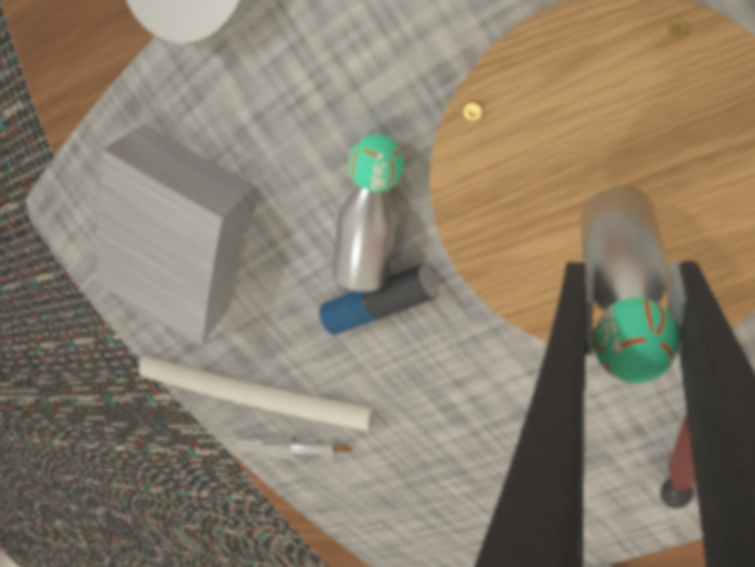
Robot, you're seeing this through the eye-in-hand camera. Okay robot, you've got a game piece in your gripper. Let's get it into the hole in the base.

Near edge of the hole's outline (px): (619, 186)
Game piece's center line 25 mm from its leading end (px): (626, 276)
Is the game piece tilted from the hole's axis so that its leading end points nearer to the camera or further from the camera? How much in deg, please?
Nearer, 7°
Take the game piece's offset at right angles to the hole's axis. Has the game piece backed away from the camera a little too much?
No
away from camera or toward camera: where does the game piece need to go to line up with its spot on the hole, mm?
away from camera, 10.8 mm
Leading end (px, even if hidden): (617, 218)
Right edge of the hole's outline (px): (656, 214)
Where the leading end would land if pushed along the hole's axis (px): (615, 186)
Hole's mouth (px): (622, 216)
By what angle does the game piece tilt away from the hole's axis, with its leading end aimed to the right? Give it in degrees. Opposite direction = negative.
-2
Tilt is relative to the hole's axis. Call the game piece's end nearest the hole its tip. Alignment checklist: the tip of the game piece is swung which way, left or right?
left
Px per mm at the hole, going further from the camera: 2.8
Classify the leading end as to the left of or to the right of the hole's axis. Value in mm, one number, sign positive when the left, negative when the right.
1.3
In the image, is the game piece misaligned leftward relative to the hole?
Yes
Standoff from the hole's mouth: 20.8 mm
